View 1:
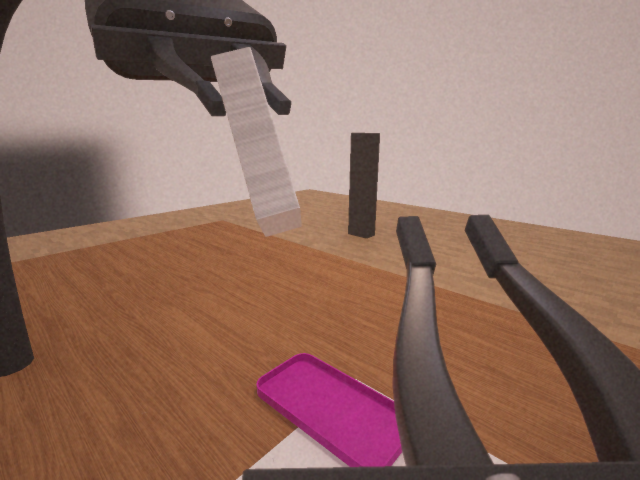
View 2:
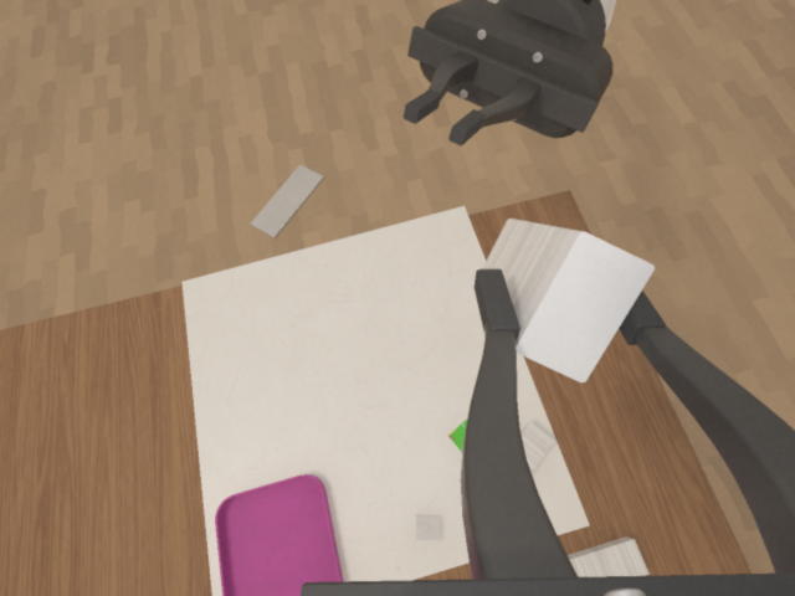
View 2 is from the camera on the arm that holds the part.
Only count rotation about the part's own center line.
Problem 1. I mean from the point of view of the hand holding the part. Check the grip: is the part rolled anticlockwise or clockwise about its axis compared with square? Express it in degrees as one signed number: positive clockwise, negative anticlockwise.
+26
